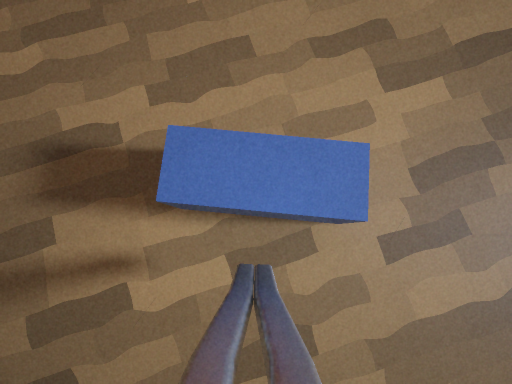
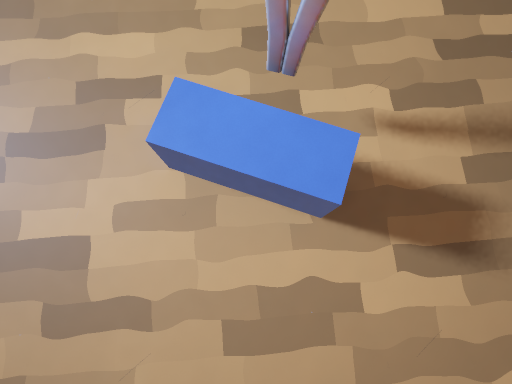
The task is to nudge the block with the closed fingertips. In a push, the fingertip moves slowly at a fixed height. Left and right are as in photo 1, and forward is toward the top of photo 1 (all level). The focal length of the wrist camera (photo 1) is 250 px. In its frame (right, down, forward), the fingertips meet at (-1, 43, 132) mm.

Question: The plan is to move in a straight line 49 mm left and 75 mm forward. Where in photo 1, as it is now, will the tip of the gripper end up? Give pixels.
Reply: (169, 137)

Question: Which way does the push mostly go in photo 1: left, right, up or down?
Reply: up

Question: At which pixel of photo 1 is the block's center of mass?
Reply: (263, 180)

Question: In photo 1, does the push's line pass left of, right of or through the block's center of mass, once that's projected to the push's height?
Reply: Left of it

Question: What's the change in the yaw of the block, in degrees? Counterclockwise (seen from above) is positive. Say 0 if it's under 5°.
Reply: -31
